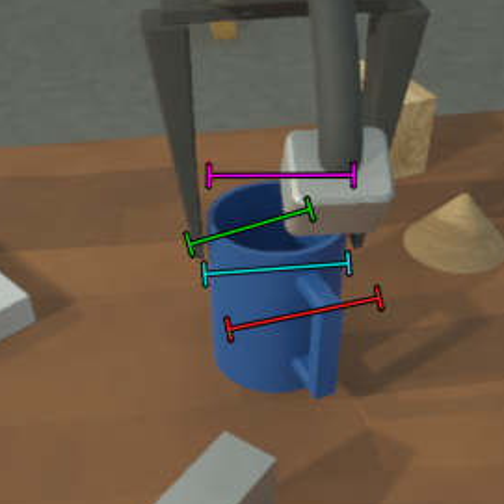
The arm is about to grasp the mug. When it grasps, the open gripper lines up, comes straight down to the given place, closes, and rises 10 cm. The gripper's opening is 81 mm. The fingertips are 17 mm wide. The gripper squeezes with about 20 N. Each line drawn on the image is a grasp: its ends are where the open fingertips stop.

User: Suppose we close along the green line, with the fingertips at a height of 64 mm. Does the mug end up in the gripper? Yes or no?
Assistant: No
